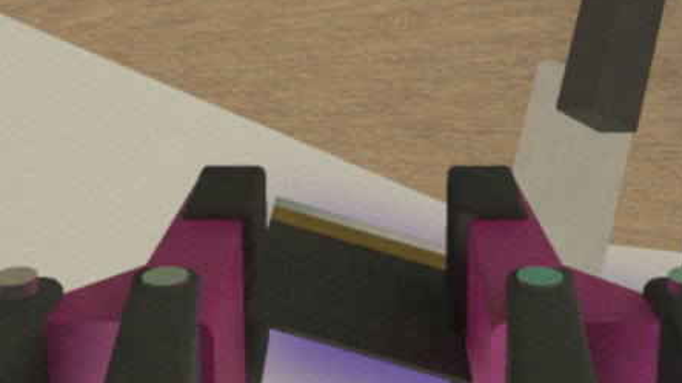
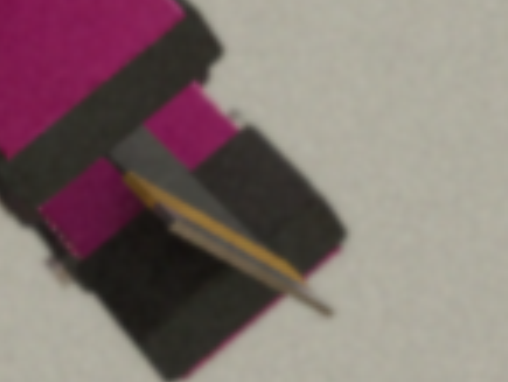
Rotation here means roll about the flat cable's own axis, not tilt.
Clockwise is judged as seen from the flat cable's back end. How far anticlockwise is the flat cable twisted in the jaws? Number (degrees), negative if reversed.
-17

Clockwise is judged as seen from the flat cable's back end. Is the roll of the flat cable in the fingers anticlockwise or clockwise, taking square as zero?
clockwise

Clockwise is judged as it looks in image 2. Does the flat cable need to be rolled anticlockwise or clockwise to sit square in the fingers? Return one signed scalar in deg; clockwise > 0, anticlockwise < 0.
+17
